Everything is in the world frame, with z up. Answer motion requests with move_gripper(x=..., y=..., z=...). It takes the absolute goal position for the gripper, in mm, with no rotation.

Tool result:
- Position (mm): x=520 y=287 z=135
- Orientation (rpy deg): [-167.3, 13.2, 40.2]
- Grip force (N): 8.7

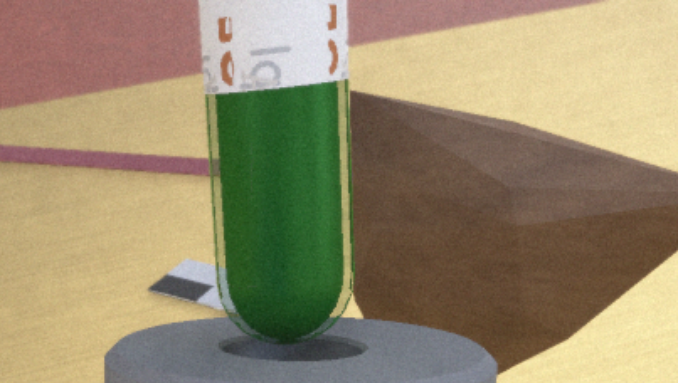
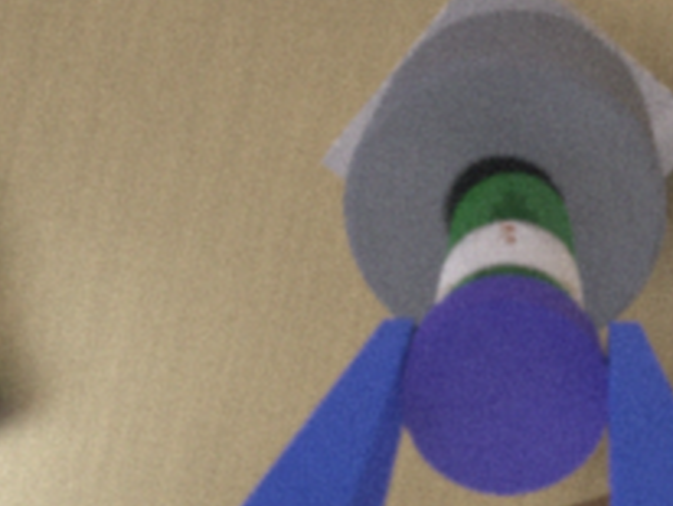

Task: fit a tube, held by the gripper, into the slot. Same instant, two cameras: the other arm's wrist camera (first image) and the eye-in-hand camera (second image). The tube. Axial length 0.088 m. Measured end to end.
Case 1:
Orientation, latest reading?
[-167.3, 13.2, 40.2]
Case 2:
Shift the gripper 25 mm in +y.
move_gripper(x=520, y=312, z=135)
